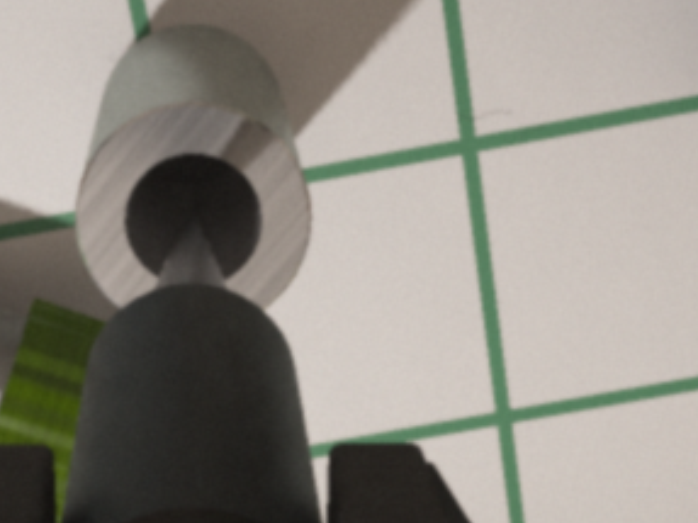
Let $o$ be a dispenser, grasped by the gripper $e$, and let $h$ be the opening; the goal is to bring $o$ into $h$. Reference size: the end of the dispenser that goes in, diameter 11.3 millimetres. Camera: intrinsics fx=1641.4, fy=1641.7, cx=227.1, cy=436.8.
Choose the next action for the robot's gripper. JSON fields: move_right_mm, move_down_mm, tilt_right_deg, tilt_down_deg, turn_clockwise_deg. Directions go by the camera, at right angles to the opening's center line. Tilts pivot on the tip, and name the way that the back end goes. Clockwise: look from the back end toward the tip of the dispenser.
{"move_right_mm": 0.3, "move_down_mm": 1.0, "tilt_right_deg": 0, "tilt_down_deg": 0, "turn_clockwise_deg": 0}

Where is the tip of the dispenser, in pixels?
(190, 224)

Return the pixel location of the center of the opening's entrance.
(193, 221)

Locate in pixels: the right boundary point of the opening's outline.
(262, 220)

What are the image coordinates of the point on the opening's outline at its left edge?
(124, 221)

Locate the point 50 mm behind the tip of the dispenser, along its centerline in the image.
(191, 382)

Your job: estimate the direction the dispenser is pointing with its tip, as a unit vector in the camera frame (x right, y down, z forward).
[-0.02, -0.38, 0.92]

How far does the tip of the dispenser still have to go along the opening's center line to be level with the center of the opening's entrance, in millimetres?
Unclear from nearly end-on: roughly 0 to 10 mm. A look from the side would help.

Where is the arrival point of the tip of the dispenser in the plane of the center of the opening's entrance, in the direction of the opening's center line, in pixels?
(190, 212)
